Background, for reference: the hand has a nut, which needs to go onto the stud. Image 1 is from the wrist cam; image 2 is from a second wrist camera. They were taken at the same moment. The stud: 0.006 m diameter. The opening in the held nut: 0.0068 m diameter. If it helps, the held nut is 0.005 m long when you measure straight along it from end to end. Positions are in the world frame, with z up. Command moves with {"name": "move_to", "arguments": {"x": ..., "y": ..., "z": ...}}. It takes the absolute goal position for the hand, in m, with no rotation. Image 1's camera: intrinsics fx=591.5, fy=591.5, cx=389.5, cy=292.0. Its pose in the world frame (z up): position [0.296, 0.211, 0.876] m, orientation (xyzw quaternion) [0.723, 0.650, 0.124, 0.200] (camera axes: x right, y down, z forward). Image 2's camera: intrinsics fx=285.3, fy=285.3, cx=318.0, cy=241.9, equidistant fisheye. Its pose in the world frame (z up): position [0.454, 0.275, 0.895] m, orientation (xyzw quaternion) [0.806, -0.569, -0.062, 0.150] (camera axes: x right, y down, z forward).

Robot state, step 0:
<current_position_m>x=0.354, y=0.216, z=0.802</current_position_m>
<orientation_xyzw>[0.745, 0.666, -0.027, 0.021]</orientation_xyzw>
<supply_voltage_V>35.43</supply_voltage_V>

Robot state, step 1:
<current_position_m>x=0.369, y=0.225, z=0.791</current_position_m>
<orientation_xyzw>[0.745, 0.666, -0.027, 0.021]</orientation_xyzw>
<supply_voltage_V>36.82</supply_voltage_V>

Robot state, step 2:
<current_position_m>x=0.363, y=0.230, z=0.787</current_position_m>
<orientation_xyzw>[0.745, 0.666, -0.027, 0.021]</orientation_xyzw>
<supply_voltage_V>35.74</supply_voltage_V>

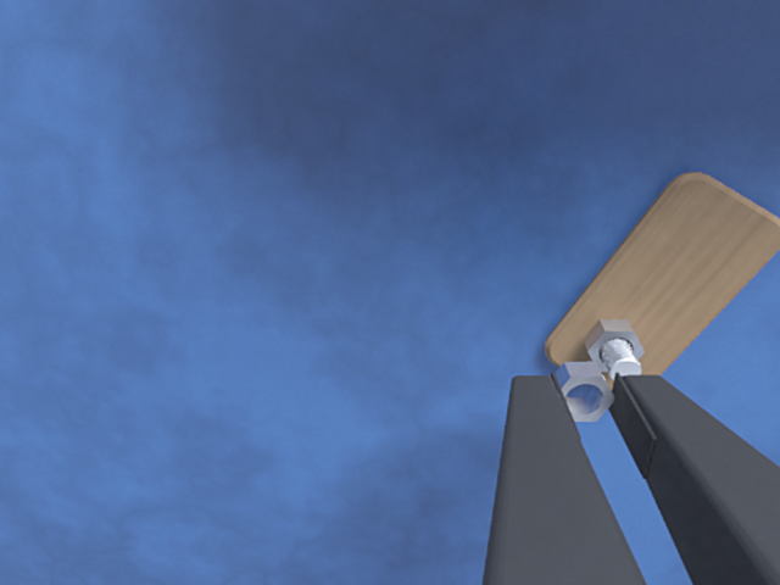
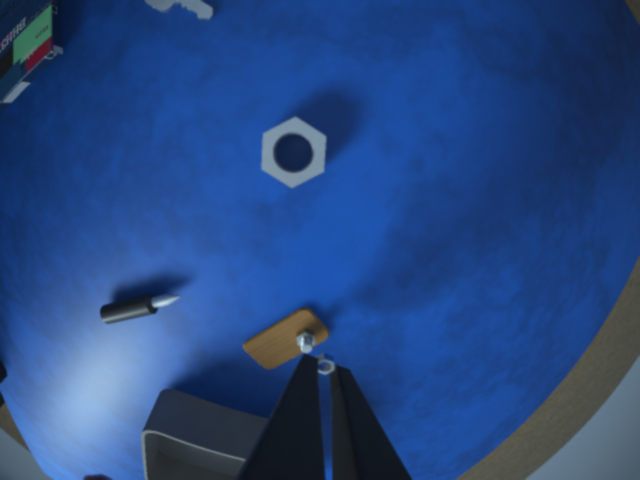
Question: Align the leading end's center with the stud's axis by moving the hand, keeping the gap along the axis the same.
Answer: {"name": "move_to", "arguments": {"x": 0.364, "y": 0.240, "z": 0.787}}
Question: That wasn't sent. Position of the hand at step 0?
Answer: x=0.354, y=0.216, z=0.802
